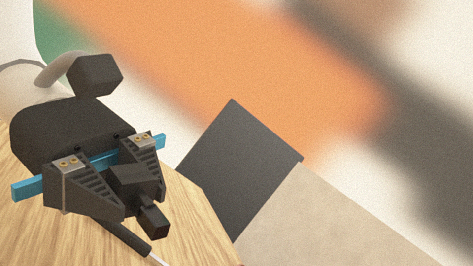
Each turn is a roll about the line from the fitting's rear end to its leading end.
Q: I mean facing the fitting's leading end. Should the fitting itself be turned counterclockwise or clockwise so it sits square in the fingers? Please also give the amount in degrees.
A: counterclockwise, 9°
